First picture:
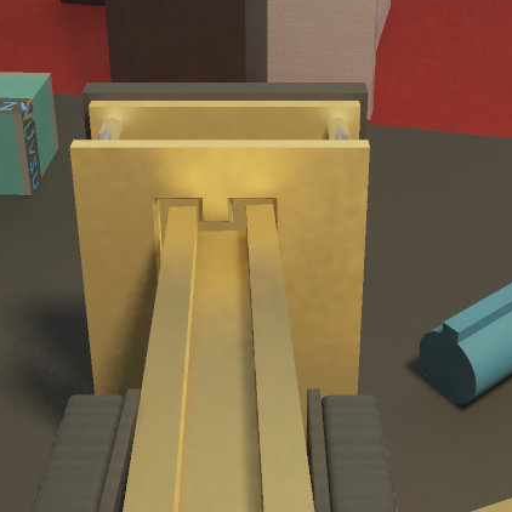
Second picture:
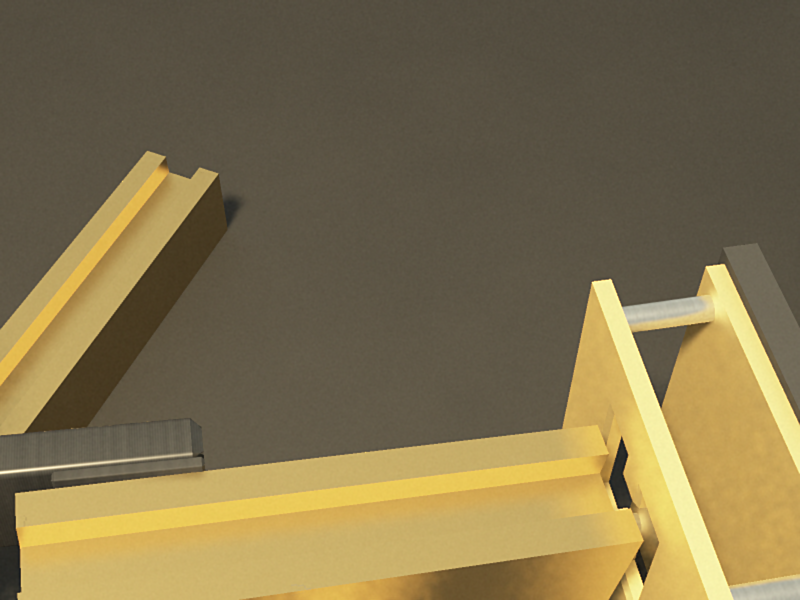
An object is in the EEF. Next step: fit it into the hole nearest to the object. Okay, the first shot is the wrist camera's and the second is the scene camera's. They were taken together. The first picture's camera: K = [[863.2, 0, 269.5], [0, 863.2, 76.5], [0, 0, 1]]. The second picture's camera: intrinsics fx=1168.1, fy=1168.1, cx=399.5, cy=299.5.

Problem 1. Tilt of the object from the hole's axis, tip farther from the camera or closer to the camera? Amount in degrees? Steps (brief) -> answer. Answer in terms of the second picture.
If it were straight, the object would be seen about 75° from end-on
It's seen about 67° from end-on
Its back end leans 75 - 67 = 8° closer to the camera, so its tip points farther from the camera
So: 8° farther
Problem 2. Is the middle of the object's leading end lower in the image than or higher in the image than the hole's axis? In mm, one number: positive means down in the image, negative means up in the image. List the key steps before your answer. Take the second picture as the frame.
Tip at [601, 515], hole at [621, 510]
Gap along the axis ≈ 4.6 mm
Pushed straight in, it lands at [625, 511]
Its miss has a component of 2.3 px down in the image
Scale that way ≈ 5.58 px/mm
Offset = 2.3 / 5.58 = 0.4 mm
So: 0.4
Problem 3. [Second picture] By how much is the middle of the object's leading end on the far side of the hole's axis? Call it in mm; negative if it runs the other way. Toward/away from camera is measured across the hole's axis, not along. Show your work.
The second picture: tip at [601, 515], hole at [621, 510]
The first picture: tip at [222, 252], hole at [216, 250]
Let g be the gap along the axis, d the offset away from the second picture's camera, and s the offset downward in the second picture
s ≈ 0.4 mm
In the second picture it looks 3.6 mm out along the axis: 0.96 g + 0.27 d = 3.6
In the first picture it looks 0.4 mm out along the axis: 0.56 g + 0.77 d + 0.29 s = 0.4
Solving: g = 4.6 mm, d = -3.0 mm
So: -3.0
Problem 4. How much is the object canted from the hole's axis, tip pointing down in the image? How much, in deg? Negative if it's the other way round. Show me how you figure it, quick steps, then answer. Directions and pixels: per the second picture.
Tip at [601, 515]
50 mm back along its center line: [331, 552]
If it were straight, that would be at [328, 558]
The difference has a component of 5.2 px up in the image
At about 5.88 px/mm, that's 5.2 / 5.88 = 0.9 mm
Its back end leans asin(0.9 / 50) = 1° that way, so its tip points down in the image
So: 1
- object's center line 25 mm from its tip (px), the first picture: [222, 308]
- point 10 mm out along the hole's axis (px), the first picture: [213, 275]
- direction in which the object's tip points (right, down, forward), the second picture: [0.96, -0.08, 0.25]
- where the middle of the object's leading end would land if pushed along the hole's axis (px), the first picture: [223, 241]
